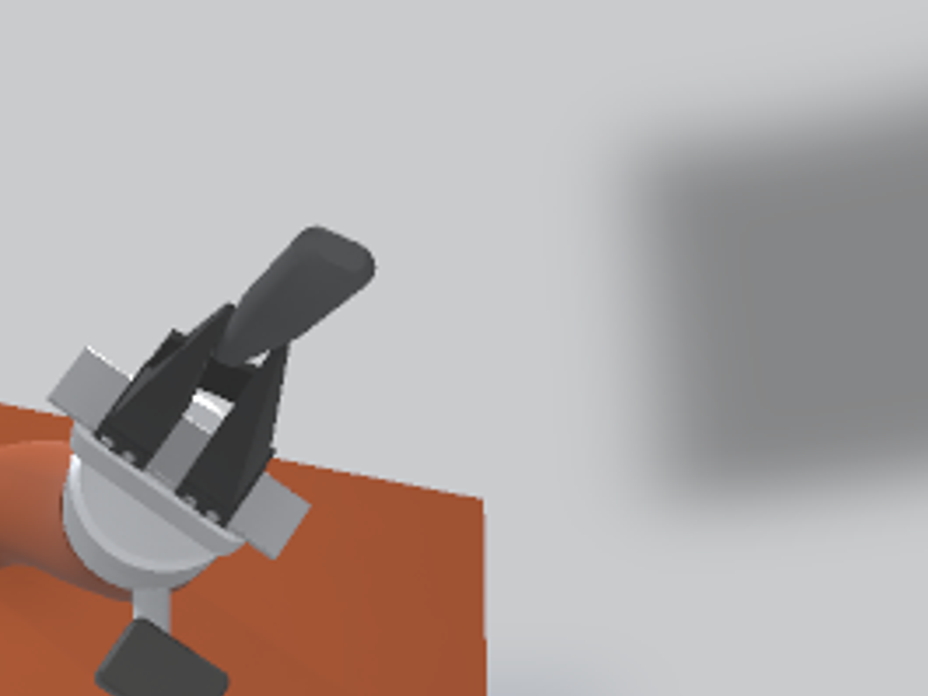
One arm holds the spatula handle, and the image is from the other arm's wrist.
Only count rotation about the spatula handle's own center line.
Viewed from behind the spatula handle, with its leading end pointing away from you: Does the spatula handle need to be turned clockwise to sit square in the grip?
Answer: No

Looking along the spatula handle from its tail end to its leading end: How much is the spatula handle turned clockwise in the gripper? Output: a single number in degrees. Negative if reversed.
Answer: 14

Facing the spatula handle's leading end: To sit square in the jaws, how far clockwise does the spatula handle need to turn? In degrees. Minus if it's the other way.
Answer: 14
